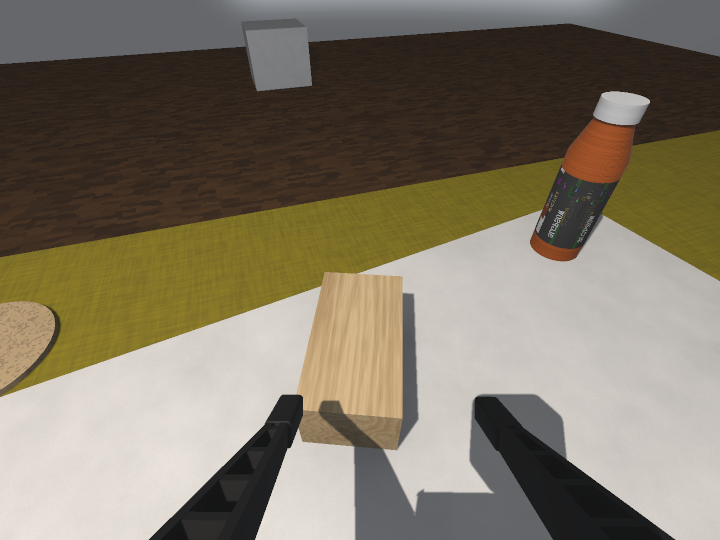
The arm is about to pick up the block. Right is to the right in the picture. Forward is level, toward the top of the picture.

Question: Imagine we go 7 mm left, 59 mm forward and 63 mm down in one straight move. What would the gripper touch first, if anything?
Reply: The block
